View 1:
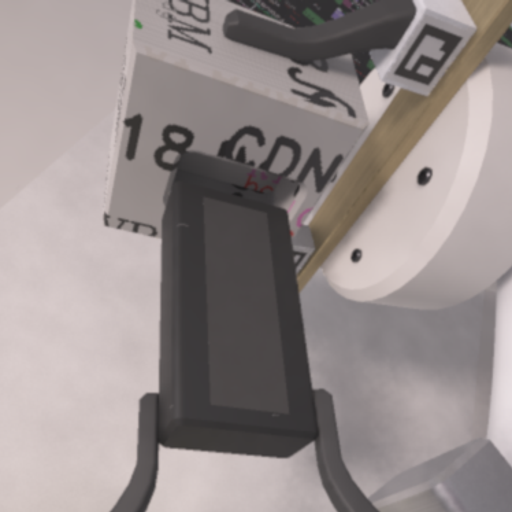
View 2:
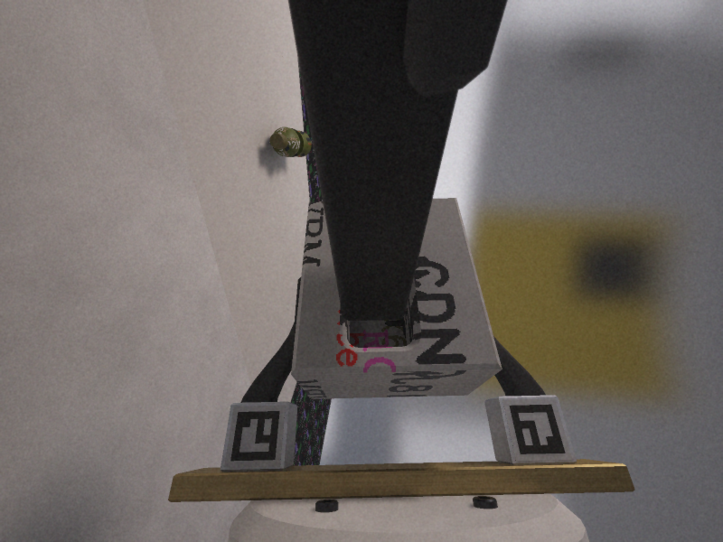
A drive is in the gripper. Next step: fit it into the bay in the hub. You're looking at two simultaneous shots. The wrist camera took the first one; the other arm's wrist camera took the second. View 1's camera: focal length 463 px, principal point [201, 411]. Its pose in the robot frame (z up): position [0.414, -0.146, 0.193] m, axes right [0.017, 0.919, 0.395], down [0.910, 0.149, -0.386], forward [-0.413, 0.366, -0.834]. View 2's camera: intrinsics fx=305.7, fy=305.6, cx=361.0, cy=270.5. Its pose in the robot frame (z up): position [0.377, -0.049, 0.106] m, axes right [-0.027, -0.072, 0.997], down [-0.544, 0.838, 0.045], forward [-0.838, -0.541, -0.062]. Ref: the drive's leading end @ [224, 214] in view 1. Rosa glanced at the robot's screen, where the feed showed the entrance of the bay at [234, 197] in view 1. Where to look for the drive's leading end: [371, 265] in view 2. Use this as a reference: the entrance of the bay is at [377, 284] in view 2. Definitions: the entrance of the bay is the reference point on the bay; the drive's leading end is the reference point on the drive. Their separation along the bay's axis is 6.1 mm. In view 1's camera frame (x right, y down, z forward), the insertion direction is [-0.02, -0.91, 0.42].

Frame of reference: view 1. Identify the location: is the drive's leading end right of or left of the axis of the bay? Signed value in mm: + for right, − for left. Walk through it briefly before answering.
Tip at [224, 214], bay at [234, 197]
Gap along the axis ≈ 6.1 mm
Pushed straight in, it lands at [223, 199]
Its miss has a component of 11.1 px left
Scale that way ≈ 3.34 px/mm
Offset = 11.1 / 3.34 = 3.3 mm
Answer: -3.3

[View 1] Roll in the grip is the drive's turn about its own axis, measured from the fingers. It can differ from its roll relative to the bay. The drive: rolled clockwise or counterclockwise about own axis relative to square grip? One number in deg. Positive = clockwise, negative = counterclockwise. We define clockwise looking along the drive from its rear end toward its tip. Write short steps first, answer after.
Across its tip, its midline runs from [170, 201] to [274, 227]
Square in the fingers, that would run from [169, 216] to [279, 213]
So it's rolled about 19° clockwise
Answer: 19

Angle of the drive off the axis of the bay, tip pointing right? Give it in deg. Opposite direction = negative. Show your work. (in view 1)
Tip at [224, 214]
50 mm back along its center line: [233, 360]
If it were straight, that would be at [232, 360]
The difference has a component of 0.5 px right
At about 3.99 px/mm, that's 0.5 / 3.99 = 0.1 mm
Its rear end leans asin(0.1 / 50) = 0° that way
Answer: 0
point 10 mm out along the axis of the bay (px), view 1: [236, 222]
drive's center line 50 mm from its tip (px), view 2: [374, 79]
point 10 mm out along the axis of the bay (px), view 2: [378, 265]
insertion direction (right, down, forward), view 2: [0.02, 0.54, 0.84]
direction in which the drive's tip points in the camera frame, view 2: [0.02, 0.54, 0.84]
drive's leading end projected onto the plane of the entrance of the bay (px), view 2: [371, 276]
